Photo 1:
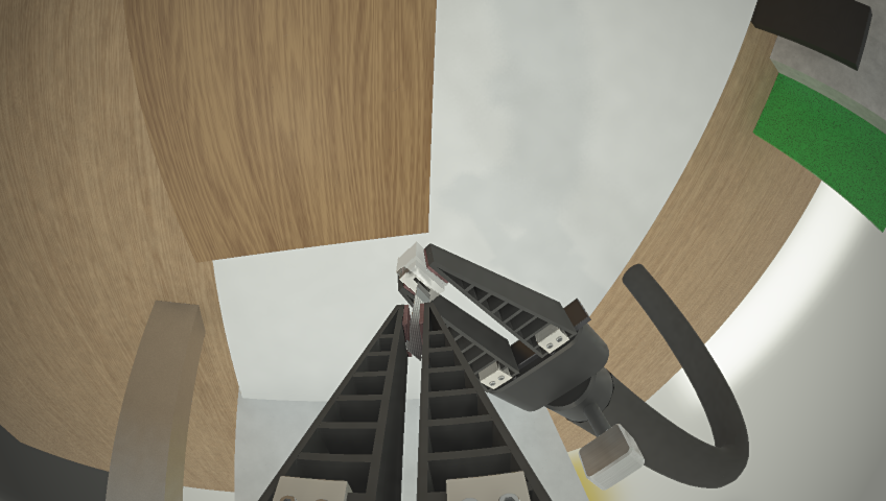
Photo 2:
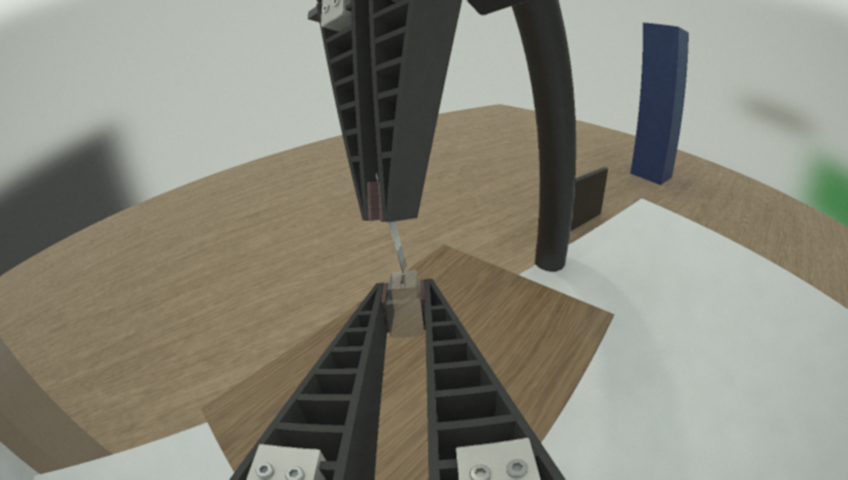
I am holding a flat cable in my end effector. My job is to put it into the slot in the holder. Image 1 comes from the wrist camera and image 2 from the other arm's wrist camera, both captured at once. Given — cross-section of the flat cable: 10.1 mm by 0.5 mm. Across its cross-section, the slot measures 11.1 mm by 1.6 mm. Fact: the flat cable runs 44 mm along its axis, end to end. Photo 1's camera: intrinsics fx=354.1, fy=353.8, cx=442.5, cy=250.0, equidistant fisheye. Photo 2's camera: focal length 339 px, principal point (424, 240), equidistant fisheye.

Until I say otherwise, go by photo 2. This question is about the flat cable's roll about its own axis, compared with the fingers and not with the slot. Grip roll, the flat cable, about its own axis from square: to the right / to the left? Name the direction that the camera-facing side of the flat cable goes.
right

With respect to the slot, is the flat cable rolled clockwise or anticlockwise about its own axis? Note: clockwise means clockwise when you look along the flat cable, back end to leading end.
clockwise

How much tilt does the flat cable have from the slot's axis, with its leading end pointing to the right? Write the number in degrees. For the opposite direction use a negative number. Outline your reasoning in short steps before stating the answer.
Leading end at (404, 268)
20 mm back along its center line: (393, 226)
If it were straight, that would be at (399, 225)
The difference has a component of 6.5 px to the left
At about 2.29 px/mm, that's 6.5 / 2.29 = 2.8 mm
Its back end leans asin(2.8 / 20) = 8° that way, so its leading end points to the right
Answer: 8
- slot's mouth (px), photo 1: (422, 284)
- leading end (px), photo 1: (424, 288)
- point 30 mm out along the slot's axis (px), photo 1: (421, 320)
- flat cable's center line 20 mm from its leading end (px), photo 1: (419, 315)
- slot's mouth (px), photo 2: (402, 279)
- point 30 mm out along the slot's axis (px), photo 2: (395, 214)
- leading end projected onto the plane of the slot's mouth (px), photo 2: (406, 278)
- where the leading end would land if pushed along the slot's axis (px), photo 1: (424, 283)

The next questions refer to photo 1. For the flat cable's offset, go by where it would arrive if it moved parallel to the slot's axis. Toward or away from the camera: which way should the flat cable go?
Away from the camera

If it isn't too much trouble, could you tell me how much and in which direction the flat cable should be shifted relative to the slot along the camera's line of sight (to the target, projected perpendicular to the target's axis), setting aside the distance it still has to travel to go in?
1.0 mm away from the camera

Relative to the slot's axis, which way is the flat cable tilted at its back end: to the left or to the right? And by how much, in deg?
6° left

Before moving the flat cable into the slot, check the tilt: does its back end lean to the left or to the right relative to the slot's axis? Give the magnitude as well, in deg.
6° left
